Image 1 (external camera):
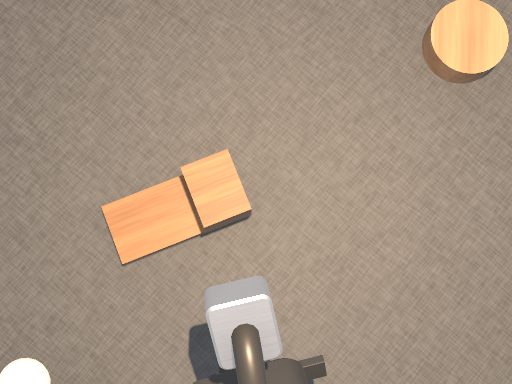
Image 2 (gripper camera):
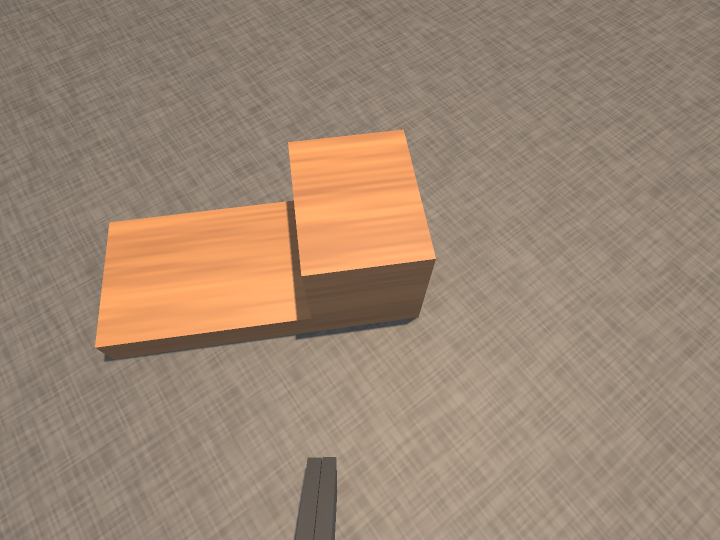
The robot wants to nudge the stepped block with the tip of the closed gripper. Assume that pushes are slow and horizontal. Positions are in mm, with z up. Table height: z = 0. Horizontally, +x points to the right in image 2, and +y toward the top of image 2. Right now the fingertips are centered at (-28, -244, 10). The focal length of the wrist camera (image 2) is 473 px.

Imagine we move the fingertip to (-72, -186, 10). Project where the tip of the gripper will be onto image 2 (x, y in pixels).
(198, 282)

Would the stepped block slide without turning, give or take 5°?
No.
